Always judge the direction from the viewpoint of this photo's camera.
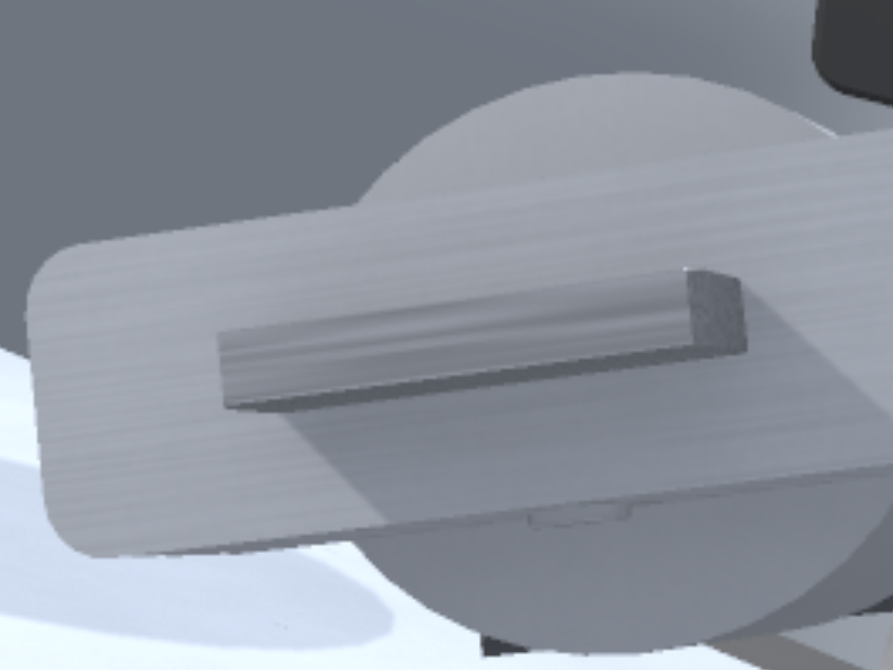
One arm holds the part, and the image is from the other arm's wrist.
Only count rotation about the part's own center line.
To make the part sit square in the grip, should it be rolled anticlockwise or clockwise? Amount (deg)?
Clockwise, 24°
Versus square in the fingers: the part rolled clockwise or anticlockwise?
Anticlockwise
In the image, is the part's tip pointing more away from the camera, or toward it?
Toward
